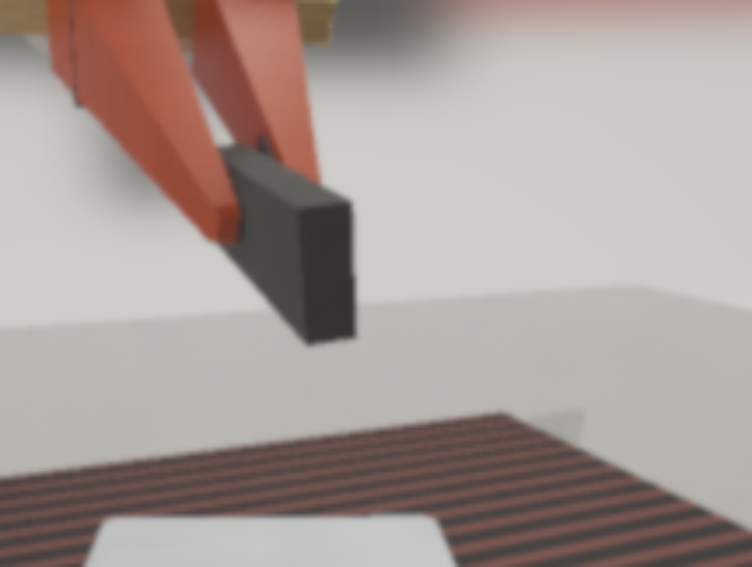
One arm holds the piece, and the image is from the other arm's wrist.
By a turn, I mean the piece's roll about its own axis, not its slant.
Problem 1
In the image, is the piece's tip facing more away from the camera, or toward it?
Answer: Toward

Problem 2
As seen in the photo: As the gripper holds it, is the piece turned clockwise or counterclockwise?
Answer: Counterclockwise
